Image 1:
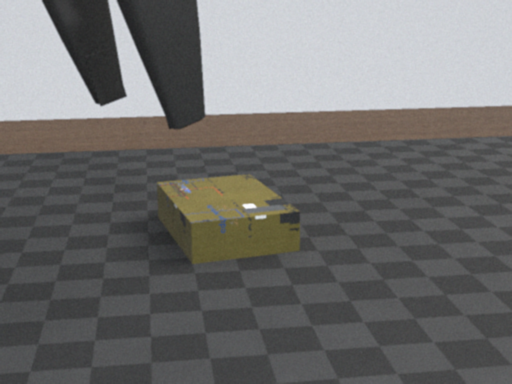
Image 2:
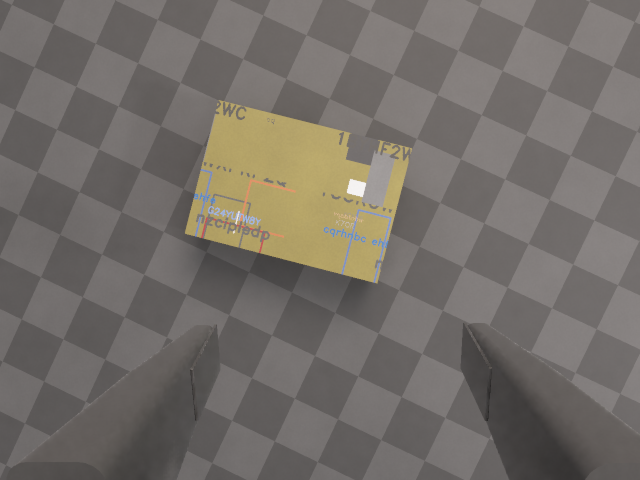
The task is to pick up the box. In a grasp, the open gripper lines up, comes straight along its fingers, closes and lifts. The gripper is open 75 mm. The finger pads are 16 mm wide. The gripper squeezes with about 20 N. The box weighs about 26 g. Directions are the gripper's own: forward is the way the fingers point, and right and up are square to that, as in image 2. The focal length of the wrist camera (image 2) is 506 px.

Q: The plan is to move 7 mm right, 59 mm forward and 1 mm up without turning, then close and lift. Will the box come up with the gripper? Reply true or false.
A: false
